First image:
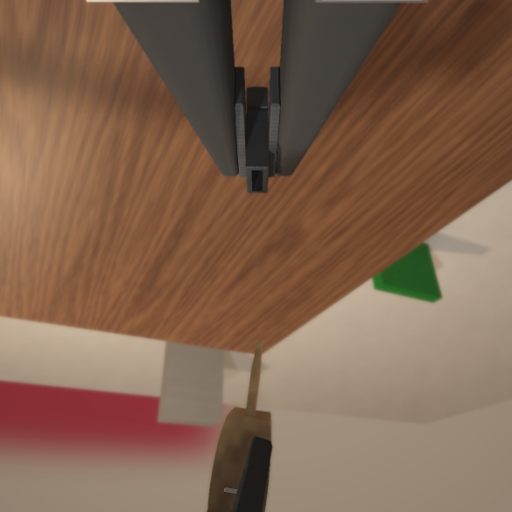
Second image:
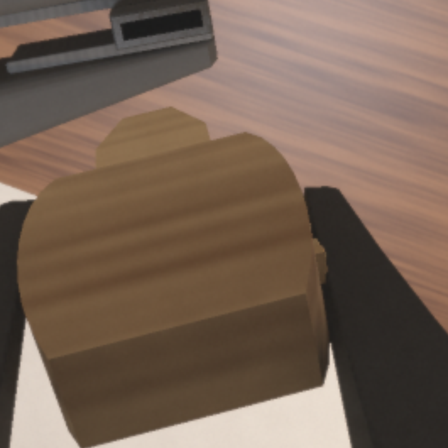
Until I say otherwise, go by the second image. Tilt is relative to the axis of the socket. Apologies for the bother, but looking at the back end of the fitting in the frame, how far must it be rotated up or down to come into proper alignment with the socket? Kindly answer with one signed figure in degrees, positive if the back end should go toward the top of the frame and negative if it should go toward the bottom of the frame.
+7°
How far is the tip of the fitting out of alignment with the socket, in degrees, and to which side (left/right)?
6 degrees, left
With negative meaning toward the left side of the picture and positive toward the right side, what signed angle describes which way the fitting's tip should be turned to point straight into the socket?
+6°
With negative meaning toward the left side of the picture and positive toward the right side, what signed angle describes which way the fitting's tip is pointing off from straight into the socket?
-6°
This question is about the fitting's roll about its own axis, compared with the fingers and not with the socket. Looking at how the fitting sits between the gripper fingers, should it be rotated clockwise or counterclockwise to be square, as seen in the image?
Clockwise
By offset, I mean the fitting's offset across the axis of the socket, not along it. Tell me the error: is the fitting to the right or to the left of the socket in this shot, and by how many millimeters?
To the left, 1.4 millimeters
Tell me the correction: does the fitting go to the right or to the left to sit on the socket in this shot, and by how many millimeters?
To the right, 1.4 millimeters
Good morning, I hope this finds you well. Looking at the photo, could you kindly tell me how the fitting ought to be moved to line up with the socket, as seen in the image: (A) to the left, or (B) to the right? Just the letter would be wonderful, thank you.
B
